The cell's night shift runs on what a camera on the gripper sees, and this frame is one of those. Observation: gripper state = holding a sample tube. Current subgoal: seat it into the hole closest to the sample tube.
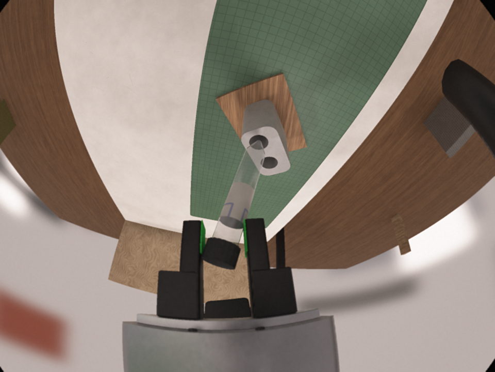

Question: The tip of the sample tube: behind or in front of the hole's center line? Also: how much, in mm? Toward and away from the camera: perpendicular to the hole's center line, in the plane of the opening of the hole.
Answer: 7.3 mm in front
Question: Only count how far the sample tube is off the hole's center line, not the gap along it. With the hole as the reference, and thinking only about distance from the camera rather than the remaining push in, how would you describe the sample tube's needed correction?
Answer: Further from the camera
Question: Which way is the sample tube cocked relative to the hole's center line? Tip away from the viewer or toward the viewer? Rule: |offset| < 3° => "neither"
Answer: neither
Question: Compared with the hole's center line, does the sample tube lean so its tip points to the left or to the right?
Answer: right
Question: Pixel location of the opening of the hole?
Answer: [258, 142]
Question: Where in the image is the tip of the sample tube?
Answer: [259, 142]
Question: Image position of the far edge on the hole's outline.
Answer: [258, 149]
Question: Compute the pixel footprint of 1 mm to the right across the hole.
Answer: 0.9
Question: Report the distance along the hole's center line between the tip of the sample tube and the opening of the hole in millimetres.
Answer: 8.0 mm
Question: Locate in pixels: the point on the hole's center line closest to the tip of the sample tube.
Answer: [258, 147]
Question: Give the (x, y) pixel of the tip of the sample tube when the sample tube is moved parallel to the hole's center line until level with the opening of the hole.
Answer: [259, 137]
